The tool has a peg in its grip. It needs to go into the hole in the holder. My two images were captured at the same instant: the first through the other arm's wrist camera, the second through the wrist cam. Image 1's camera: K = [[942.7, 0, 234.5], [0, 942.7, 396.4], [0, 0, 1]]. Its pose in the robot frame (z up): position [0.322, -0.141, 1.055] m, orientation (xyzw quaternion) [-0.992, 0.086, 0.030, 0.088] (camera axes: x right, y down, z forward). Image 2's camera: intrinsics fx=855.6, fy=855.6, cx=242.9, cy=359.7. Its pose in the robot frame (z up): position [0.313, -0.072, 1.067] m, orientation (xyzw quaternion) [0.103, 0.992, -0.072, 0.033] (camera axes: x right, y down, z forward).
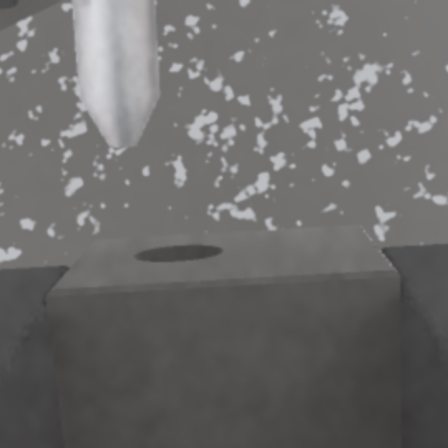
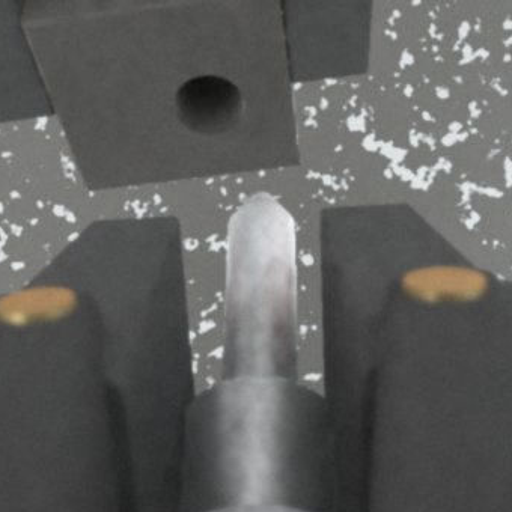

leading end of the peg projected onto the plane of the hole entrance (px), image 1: (132, 243)
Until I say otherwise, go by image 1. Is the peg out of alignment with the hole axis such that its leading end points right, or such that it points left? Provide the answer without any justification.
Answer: left
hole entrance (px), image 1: (178, 253)
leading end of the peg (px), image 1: (123, 146)
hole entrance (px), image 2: (209, 105)
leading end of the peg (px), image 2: (261, 199)
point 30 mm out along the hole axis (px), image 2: (205, 314)
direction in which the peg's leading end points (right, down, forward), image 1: [0.03, 0.94, 0.33]
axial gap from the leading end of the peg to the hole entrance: 9 mm
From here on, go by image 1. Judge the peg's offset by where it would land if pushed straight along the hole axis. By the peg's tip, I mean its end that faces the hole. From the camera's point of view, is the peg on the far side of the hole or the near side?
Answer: The far side
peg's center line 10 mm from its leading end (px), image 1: (115, 27)
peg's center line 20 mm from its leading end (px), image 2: (260, 343)
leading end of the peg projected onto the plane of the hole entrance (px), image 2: (259, 147)
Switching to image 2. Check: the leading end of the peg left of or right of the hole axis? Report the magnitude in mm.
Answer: 6 mm right
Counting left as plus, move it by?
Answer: 6 mm
